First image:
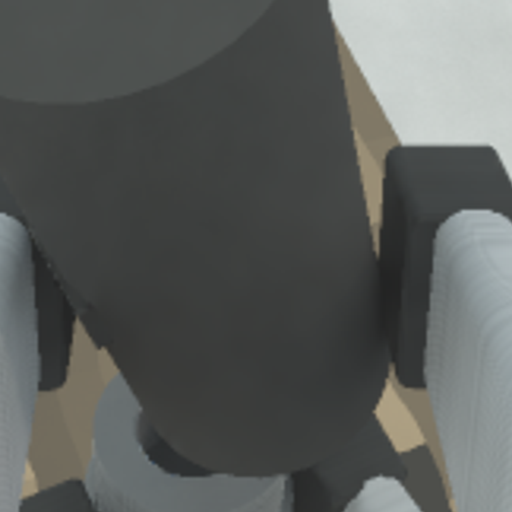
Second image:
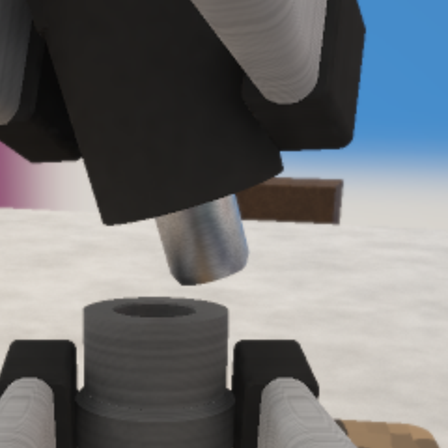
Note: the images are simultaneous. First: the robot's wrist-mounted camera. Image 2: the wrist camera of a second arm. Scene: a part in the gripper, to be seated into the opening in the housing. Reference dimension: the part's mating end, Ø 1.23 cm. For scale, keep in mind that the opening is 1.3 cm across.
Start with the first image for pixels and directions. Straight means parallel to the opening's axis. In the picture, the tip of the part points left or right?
right
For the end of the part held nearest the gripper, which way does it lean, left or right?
left
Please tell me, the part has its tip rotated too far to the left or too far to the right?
Too far to the right.
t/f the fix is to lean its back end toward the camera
false
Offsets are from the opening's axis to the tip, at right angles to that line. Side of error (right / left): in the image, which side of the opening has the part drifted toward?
Right
